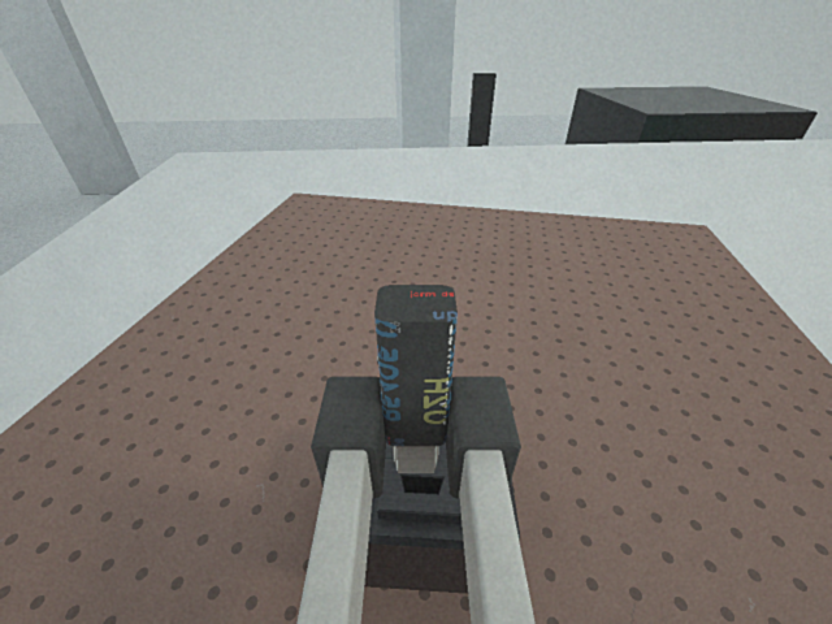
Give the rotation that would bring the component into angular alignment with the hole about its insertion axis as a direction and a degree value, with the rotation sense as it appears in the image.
clockwise 3 deg
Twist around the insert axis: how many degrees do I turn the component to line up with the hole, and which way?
3°, clockwise
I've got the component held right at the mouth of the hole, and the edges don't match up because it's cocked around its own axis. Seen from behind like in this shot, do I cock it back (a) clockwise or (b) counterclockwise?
a
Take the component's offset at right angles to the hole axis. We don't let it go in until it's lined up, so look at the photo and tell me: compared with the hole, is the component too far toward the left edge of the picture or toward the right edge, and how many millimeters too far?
Toward the left edge, 1.5 mm
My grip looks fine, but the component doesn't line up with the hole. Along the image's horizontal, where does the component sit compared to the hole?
To the left of it.
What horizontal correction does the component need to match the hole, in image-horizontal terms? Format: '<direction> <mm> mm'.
right 1.5 mm
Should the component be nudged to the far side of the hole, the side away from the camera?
Yes
